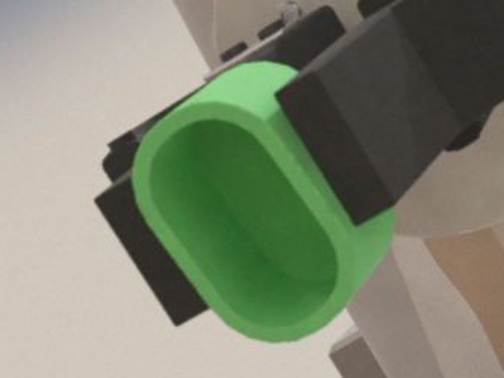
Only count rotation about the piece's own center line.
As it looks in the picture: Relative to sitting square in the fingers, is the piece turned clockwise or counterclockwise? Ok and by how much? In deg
4.2 degrees counterclockwise
